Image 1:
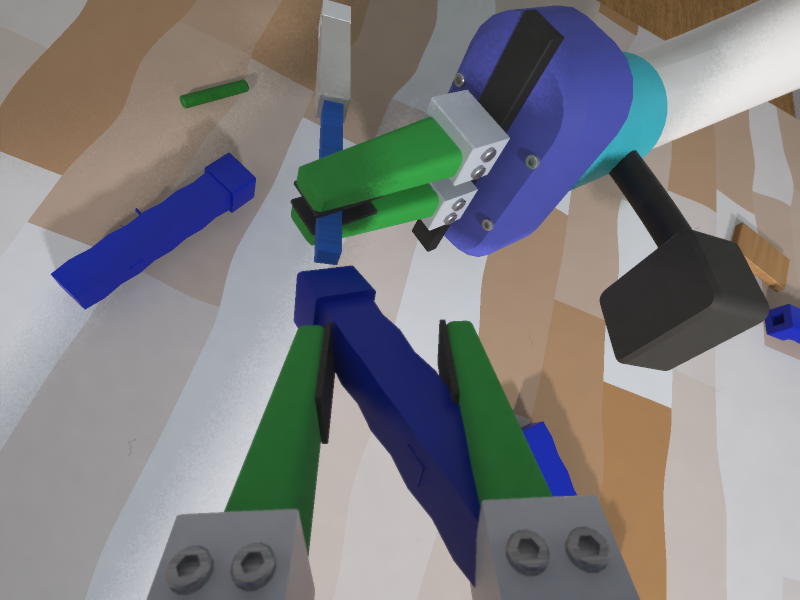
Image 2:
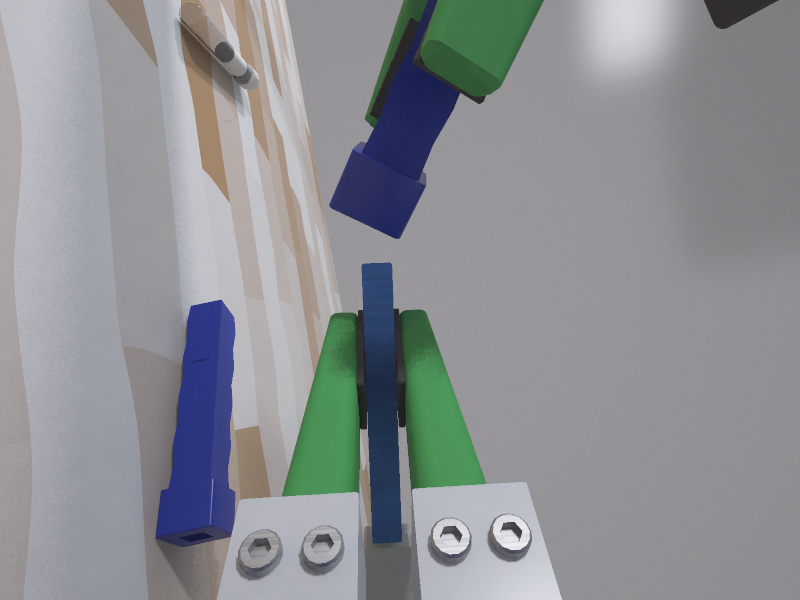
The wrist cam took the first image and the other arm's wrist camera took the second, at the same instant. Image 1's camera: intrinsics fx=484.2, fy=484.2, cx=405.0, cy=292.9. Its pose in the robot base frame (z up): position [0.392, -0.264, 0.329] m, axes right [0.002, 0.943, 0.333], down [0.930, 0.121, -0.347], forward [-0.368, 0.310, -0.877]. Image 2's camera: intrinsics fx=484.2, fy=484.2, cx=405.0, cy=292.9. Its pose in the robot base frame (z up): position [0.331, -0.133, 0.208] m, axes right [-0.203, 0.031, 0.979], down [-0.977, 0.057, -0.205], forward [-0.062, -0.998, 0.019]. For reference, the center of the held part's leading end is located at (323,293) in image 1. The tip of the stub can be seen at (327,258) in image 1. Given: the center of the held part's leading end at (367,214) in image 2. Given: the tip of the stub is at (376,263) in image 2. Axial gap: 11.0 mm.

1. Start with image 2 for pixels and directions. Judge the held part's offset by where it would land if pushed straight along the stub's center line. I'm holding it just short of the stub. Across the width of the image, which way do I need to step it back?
To the right.

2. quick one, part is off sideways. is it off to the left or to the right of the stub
to the left

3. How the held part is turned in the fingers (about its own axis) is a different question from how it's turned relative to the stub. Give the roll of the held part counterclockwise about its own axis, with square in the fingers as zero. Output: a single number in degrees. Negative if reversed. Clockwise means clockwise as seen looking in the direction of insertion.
-12

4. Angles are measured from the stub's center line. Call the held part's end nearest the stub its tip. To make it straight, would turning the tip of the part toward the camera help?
Yes

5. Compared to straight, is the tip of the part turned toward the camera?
No
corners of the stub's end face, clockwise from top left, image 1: (318,250), (339,253), (336,265), (315,262)
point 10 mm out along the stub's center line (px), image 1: (326,288)
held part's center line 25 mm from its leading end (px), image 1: (364,348)
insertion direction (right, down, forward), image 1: [-0.06, -0.86, 0.51]
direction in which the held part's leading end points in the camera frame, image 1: [-0.51, -0.52, 0.69]
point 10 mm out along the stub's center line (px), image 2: (375,218)
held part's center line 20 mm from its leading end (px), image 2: (406,131)
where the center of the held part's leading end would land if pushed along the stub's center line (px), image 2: (369,263)
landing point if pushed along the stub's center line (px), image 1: (324,261)

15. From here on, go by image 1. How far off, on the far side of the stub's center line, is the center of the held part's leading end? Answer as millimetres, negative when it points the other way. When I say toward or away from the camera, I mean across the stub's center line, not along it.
1.5

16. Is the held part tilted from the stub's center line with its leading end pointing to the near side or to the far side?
far side

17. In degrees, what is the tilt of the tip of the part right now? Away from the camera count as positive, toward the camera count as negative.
+25°
